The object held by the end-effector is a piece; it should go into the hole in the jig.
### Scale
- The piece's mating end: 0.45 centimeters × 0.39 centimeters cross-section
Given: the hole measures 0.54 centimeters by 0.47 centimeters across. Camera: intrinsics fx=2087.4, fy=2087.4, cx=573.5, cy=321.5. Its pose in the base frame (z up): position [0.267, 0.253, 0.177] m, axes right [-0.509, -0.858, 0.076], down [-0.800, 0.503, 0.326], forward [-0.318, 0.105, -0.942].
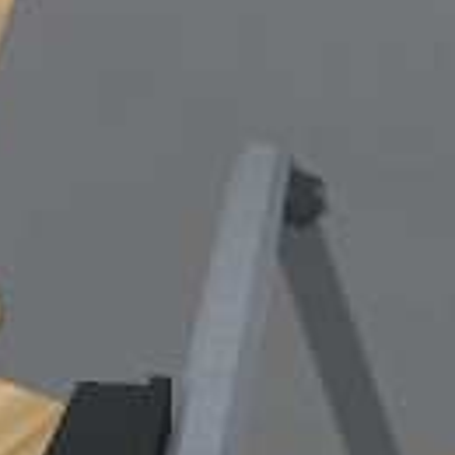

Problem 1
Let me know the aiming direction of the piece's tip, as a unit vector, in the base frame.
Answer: [0.07, -0.04, -1.00]
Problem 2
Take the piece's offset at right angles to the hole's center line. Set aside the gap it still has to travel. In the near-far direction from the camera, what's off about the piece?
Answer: It's too near the camera.
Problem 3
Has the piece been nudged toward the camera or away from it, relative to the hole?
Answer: Toward it
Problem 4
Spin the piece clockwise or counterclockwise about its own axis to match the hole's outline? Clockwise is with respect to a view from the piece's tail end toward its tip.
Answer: clockwise
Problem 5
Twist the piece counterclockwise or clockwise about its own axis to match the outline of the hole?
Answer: clockwise
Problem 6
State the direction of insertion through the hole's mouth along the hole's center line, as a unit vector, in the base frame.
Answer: [0.00, 0.00, -1.00]
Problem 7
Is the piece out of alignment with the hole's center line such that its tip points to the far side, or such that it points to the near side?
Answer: near side
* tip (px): (262, 164)
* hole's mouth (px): (296, 199)
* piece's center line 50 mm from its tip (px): (206, 445)
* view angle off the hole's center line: 16 degrees
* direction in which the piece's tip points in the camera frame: [-0.07, -0.40, 0.91]
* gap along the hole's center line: 5 mm
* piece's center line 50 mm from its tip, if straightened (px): (206, 383)
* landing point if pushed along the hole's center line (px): (266, 149)
